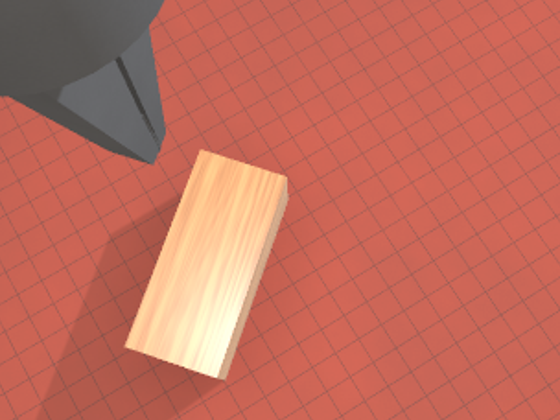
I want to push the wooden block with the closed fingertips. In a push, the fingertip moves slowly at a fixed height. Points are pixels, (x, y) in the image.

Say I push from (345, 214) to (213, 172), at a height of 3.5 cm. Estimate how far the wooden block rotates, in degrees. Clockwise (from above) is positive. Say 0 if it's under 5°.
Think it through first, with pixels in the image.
In the image, it goes mostly left.
The center of mass is at (213, 267). Projected to the push's height, it's at (209, 261).
The push's line passes above the center of mass.
Pushing left, above the center of mass, turns it counterclockwise.
Answer: -36
